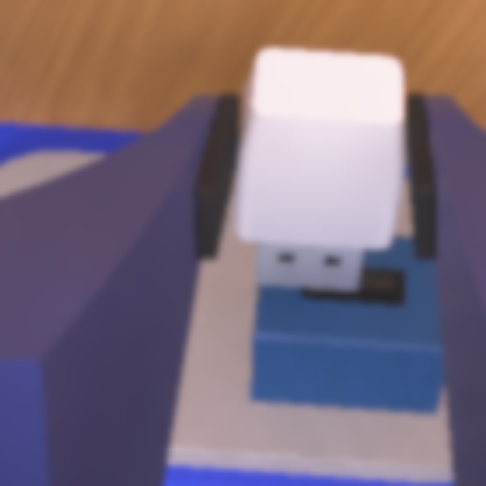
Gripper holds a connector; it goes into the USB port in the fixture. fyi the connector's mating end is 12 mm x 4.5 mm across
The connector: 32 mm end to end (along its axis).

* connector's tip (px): (306, 271)
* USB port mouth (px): (353, 283)
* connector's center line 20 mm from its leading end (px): (319, 161)
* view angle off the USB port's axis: 34°
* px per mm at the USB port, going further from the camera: 7.4
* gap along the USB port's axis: 2.8 mm
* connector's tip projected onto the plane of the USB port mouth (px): (305, 285)
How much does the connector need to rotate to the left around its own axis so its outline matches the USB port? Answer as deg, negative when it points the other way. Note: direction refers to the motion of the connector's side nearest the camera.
2
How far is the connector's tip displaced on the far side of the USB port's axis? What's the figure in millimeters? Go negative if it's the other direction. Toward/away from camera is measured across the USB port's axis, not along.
-0.9
